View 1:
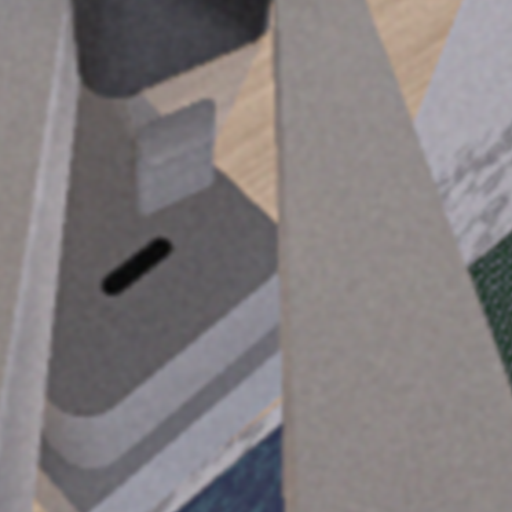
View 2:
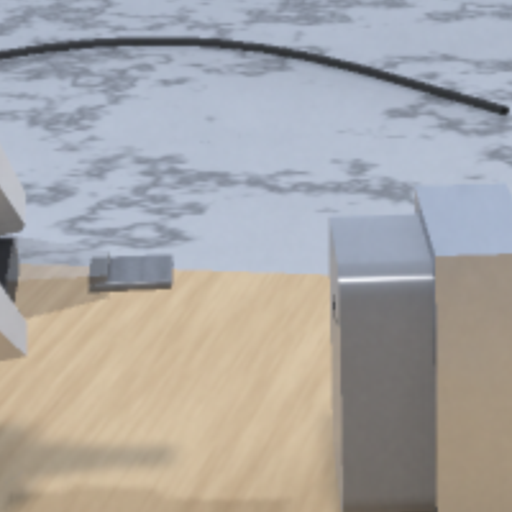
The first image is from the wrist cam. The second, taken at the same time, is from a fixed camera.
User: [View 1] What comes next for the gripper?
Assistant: Swing the held insert's rear end 2° to the near side, pivoting on its tip. Roll it 13° counterclockwise, as seen from its rear end. Shift the held insert 4 mm left and 5 mm to the far side. Then push it straight in.
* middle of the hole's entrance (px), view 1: [136, 266]
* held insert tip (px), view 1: [173, 193]
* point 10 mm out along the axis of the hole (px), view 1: [134, 222]
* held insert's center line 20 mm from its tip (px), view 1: [174, 73]
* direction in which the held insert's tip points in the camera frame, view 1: [-0.04, 0.65, 0.76]
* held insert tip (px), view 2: [172, 271]
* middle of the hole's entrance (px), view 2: [334, 307]
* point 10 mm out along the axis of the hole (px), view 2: [270, 310]
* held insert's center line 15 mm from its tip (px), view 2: [75, 275]
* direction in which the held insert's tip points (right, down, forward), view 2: [1.00, -0.05, 0.03]
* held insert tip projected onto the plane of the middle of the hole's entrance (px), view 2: [333, 266]
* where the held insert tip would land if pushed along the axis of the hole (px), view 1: [174, 307]
